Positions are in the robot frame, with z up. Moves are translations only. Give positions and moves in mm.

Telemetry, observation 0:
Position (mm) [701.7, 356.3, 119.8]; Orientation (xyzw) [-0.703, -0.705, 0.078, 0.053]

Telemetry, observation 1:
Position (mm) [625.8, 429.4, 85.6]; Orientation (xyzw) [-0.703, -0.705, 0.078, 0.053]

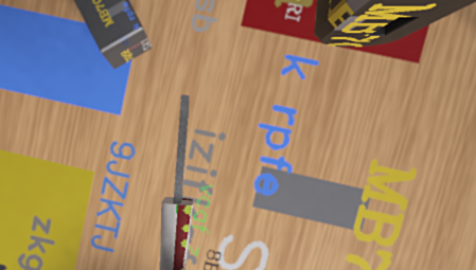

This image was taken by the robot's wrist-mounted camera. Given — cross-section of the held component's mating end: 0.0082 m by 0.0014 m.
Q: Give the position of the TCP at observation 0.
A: [701.7, 356.3, 119.8]

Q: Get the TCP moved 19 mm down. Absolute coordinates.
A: [625.8, 429.4, 66.6]
